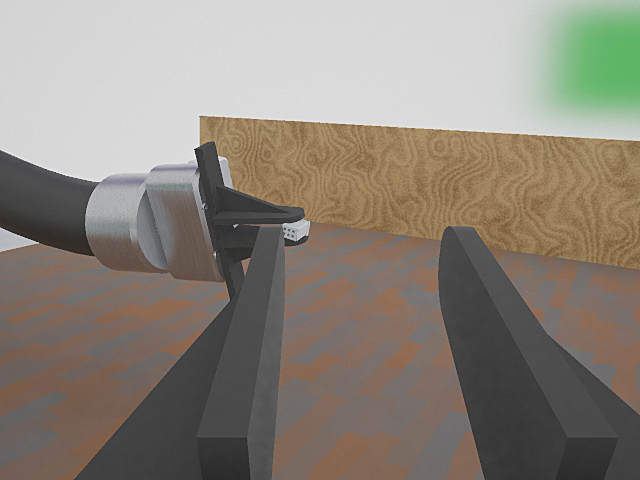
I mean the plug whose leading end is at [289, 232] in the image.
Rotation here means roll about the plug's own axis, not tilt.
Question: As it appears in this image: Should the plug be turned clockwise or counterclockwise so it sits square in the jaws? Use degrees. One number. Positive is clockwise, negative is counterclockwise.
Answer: -16
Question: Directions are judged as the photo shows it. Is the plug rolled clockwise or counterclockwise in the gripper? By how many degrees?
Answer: clockwise, 16°
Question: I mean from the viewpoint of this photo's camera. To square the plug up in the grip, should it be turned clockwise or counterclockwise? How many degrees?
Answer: counterclockwise, 16°
